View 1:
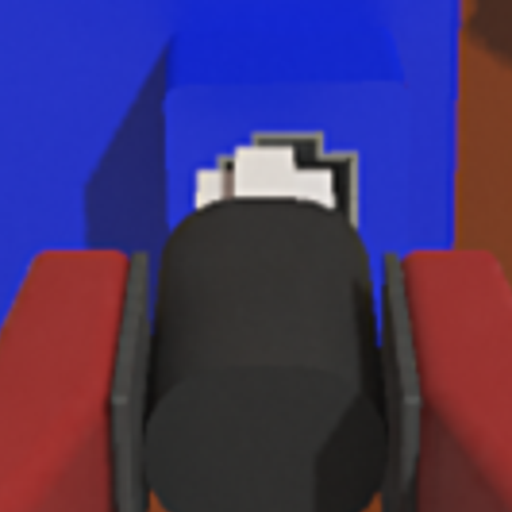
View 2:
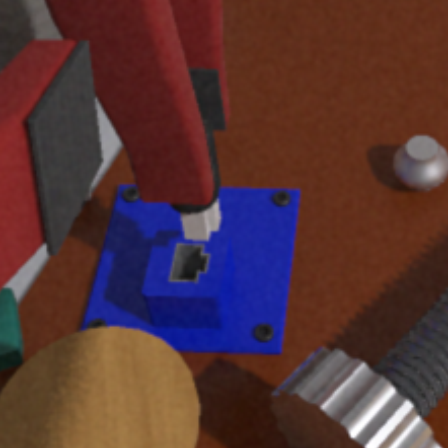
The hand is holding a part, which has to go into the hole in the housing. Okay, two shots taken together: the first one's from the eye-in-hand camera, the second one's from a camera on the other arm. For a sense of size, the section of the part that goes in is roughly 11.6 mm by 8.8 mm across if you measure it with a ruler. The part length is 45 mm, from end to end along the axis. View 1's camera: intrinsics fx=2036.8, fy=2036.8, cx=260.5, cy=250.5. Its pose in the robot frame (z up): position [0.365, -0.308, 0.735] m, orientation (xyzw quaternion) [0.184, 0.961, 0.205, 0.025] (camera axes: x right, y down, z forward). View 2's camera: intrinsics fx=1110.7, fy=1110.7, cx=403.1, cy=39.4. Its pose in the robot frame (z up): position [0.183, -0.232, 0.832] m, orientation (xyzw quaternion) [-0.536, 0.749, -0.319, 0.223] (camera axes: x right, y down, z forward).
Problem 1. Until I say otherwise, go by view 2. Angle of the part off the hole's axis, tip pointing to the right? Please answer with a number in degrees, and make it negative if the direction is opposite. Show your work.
Tip at (200, 224)
10 mm back along its center line: (196, 202)
If it were straight, that would be at (196, 203)
The difference has a component of 0.4 px to the right
At about 3.58 px/mm, that's 0.4 / 3.58 = 0.1 mm
Its tail end leans asin(0.1 / 10) = 1° that way, so its tip points to the left
=> -1
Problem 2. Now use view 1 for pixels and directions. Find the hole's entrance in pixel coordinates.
(288, 194)
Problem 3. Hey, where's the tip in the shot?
(264, 204)
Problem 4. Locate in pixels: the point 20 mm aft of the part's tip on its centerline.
(264, 299)
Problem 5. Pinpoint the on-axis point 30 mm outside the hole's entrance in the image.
(302, 329)
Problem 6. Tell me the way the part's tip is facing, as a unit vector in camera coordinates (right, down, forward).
[0.00, -0.40, 0.92]
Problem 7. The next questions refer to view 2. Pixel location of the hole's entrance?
(186, 262)
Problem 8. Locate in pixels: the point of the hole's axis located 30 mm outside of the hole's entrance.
(173, 201)
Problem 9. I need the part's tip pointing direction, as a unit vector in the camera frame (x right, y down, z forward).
[-0.01, 0.74, 0.68]
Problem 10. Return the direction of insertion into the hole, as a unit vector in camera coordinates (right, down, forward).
[-0.01, 0.72, 0.70]
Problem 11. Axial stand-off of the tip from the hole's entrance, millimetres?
15.7 mm
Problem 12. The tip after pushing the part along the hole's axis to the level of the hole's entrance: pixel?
(206, 255)
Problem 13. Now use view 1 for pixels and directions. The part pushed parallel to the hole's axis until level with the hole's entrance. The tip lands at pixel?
(259, 142)
